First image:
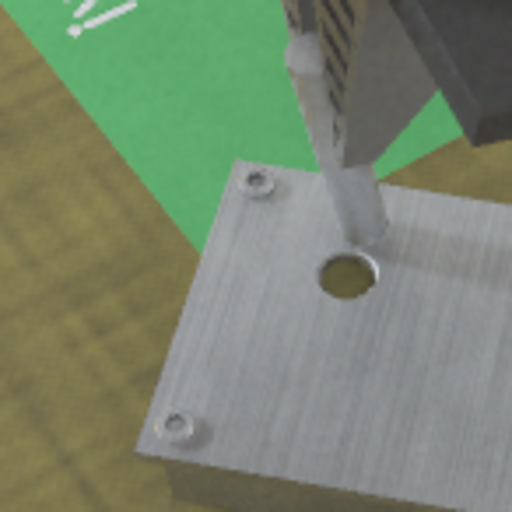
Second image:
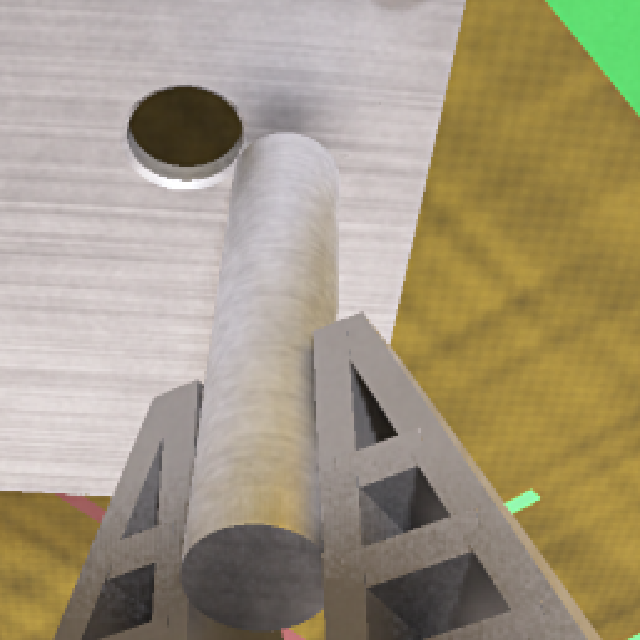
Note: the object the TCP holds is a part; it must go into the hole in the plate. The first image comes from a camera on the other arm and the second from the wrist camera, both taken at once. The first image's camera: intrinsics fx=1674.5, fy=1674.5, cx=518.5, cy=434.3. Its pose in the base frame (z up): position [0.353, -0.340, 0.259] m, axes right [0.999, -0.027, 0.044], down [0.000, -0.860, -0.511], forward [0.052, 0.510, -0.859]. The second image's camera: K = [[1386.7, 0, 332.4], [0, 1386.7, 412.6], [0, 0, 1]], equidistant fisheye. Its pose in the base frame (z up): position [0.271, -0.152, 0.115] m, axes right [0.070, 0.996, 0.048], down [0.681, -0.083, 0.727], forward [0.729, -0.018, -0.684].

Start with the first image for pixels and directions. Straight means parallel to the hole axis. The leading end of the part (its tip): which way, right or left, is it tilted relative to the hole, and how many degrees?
Right, 8°
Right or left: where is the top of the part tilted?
left
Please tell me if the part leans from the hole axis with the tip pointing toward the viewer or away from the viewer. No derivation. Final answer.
away
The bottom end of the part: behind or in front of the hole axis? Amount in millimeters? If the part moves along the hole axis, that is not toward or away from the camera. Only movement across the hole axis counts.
behind, 8.0 mm
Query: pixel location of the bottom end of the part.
(363, 225)
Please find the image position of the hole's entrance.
(347, 274)
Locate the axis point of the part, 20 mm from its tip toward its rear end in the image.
(343, 156)
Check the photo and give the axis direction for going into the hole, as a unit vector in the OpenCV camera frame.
[-0.04, 0.51, 0.86]
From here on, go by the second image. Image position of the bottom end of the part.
(286, 179)
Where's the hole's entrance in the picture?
(185, 138)
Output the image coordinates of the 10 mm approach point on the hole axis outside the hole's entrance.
(180, 211)
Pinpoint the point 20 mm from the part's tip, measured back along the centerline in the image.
(275, 318)
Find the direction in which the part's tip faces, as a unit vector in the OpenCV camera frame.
[0.01, -0.63, 0.77]
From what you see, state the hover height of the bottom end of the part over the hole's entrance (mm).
3.5 mm
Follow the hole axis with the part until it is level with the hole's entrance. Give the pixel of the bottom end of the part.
(285, 155)
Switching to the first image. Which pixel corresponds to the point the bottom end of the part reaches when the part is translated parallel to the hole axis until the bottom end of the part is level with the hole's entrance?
(364, 237)
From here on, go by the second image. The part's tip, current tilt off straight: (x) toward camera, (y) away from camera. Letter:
y
